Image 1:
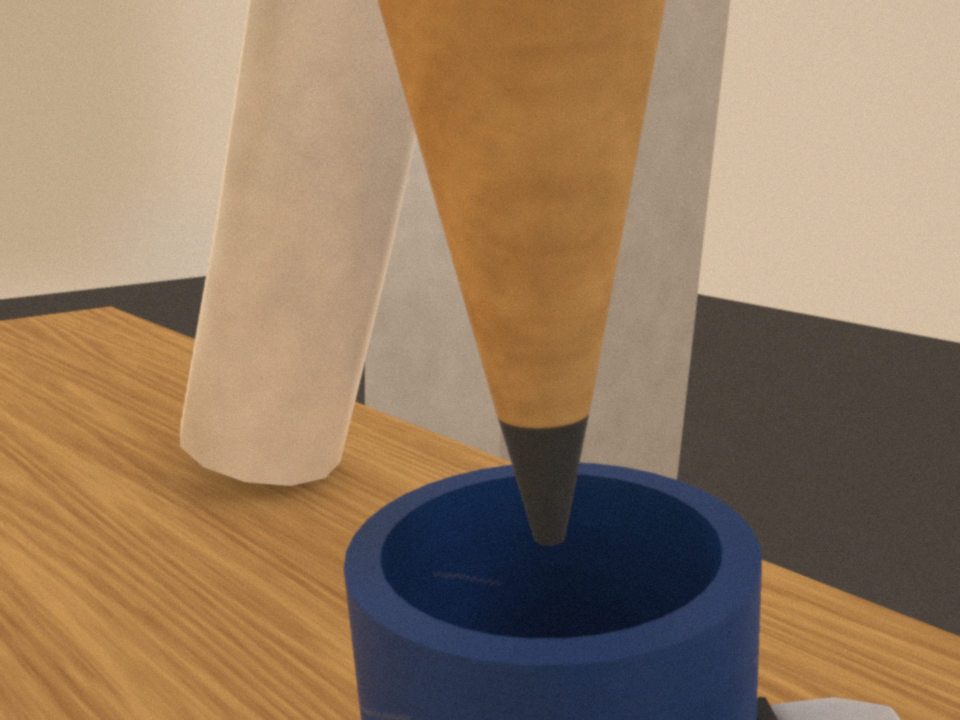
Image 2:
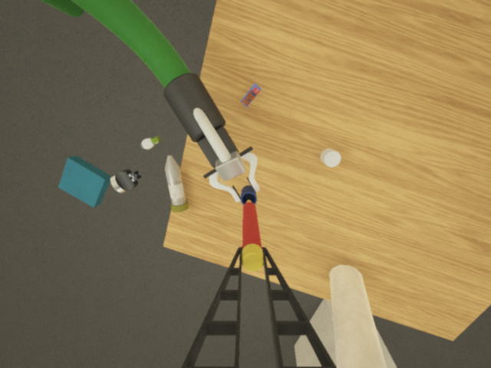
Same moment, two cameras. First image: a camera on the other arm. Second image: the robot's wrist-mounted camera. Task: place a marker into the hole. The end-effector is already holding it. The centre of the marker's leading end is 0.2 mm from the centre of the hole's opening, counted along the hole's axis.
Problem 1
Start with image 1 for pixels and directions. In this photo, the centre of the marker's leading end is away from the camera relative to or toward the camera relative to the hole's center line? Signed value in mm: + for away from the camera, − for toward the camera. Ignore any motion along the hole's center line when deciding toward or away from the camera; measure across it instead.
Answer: 0.0
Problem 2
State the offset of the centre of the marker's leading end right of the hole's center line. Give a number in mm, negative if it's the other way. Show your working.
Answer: Leading end at (549, 538), hole at (548, 541)
Gap along the axis ≈ 0.2 mm
Pushed straight in, it lands at (549, 540)
Its miss has a component of 1.2 px right
Scale that way ≈ 16.81 px/mm
Offset = 1.2 / 16.81 = 0.1 mm
So: 0.1
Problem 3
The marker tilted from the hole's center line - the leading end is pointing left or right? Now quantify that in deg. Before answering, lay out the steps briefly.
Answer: Leading end at (549, 538)
20 mm back along its center line: (532, 199)
If it were straight, that would be at (535, 198)
The difference has a component of 3.3 px left
At about 18.88 px/mm, that's 3.3 / 18.88 = 0.2 mm
Its rear end leans asin(0.2 / 20) = 1° that way, so its leading end points right
So: Right, 1 degree
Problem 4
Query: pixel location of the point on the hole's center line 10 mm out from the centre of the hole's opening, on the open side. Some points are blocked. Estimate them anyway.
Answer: (541, 381)
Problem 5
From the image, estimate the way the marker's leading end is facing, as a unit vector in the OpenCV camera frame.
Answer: [0.07, 0.96, 0.29]
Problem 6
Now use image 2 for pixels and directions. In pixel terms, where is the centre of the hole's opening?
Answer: (248, 199)
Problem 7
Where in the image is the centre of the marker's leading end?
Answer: (248, 199)
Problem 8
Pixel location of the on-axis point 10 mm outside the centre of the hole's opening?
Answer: (249, 202)
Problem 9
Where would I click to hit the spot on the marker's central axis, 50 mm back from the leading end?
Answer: (249, 213)
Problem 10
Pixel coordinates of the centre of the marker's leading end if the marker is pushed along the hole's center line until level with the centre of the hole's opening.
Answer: (248, 199)
